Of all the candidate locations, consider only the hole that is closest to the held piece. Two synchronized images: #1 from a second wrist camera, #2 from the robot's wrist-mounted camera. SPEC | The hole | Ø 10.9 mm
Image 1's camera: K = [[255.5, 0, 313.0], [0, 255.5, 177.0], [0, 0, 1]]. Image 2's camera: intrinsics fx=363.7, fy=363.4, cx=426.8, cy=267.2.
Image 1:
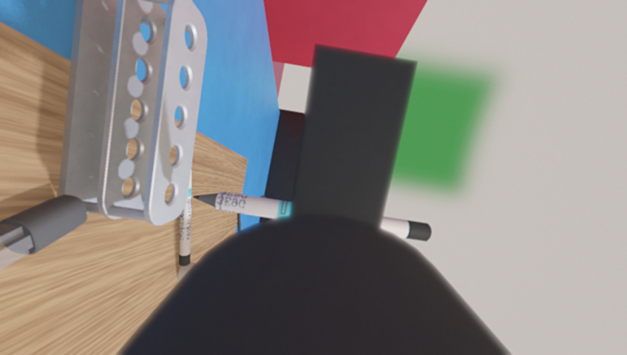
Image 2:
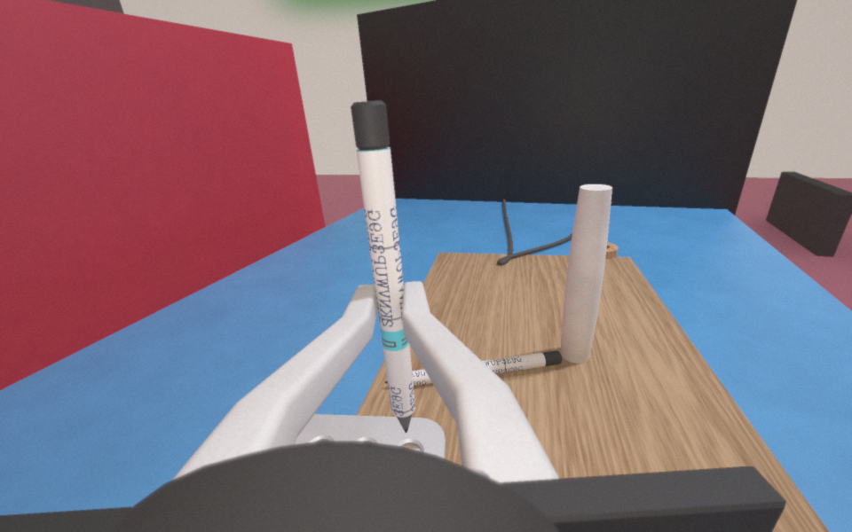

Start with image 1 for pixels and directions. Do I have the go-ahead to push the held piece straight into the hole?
Yes. It's lined up and straight, so slide it straight in.
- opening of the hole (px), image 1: (171, 193)
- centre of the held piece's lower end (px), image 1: (193, 196)
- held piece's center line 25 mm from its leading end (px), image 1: (241, 204)
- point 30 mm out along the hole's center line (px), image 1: (230, 202)
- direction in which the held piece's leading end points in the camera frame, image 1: [-0.99, -0.16, -0.03]
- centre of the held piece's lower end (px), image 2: (406, 432)
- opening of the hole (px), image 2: (409, 451)
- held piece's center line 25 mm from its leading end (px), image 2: (400, 384)
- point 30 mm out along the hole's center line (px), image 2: (402, 397)
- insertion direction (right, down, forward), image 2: [0.06, 0.91, 0.40]
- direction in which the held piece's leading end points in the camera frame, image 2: [0.06, 0.91, 0.40]
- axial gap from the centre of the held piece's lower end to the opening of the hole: 11 mm
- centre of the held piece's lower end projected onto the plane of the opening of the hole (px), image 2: (408, 450)
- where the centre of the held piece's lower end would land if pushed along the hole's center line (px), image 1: (172, 193)
